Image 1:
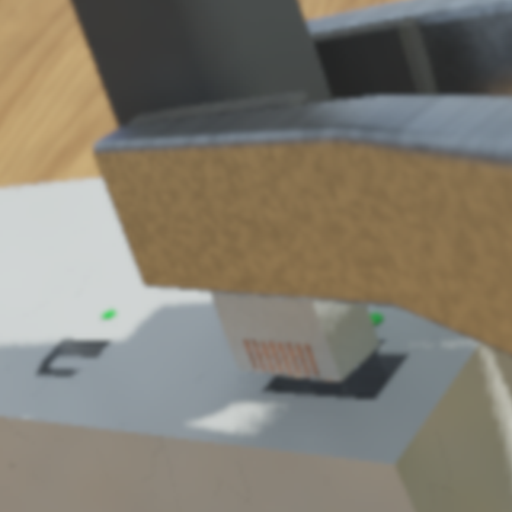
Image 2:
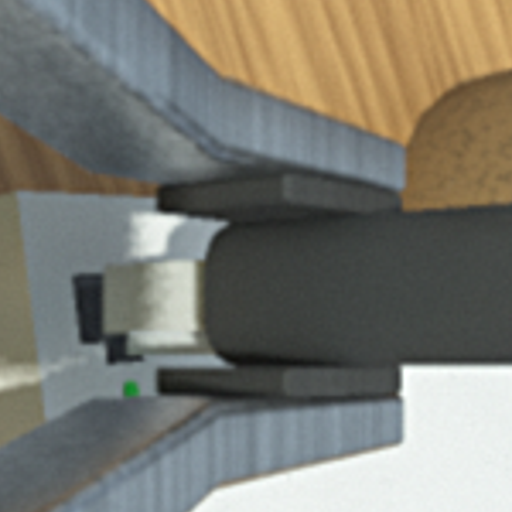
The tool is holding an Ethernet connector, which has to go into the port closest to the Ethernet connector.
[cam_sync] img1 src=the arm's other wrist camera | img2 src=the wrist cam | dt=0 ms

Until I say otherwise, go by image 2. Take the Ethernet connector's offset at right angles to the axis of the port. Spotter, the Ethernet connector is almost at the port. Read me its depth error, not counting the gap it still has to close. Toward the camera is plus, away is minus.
-1.8 mm

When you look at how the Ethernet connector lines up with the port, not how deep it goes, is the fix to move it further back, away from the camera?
No

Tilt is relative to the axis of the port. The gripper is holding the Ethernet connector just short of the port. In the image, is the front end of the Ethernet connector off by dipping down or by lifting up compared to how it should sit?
up

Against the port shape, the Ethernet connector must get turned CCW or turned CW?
CCW

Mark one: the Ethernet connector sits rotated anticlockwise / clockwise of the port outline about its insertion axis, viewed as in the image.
clockwise

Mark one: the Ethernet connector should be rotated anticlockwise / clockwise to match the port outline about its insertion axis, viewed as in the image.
anticlockwise
